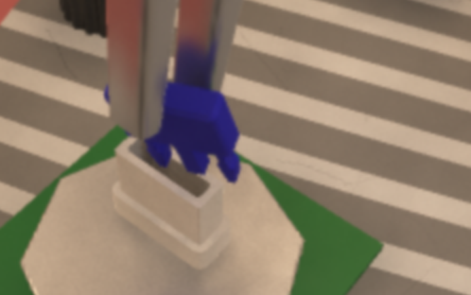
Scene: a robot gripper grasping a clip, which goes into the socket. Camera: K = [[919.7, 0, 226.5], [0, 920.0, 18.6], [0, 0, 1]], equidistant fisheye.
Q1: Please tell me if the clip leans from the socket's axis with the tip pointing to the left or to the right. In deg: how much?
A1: Right, 13 degrees
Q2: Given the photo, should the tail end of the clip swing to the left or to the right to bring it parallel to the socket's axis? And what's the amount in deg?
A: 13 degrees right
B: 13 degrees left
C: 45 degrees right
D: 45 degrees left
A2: A
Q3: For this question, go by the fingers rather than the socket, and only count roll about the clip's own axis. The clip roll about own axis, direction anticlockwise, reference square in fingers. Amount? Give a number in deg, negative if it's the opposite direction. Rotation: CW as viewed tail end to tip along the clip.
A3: +21
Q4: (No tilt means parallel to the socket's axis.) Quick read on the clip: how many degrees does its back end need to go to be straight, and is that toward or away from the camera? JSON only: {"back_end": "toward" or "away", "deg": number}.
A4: {"back_end": "away", "deg": 8}
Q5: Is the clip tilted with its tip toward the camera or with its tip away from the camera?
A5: It's tilted 8° with its tip away from the camera.
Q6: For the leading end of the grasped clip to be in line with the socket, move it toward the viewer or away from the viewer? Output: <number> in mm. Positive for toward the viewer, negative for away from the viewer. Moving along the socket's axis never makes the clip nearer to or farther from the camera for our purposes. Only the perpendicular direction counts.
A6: -5
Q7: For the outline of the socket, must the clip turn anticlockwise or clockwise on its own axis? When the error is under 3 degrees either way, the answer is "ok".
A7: Clockwise
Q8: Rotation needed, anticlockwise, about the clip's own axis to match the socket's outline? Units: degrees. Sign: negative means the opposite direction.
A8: -18
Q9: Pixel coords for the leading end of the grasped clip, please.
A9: (199, 166)
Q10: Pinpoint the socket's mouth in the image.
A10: (168, 166)
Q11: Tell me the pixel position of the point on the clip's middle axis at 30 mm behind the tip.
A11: (166, 103)
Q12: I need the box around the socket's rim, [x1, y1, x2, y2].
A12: [125, 136, 212, 198]
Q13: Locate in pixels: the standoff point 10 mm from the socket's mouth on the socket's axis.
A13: (166, 141)
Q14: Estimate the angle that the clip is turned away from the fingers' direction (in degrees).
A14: 28 degrees
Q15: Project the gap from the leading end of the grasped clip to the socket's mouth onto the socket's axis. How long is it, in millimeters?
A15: 6 mm
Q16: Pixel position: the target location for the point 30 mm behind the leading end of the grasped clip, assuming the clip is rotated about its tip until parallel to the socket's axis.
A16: (198, 83)
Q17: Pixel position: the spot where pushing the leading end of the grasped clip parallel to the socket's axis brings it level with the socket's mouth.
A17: (199, 181)
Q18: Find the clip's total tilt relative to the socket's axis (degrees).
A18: 16 degrees
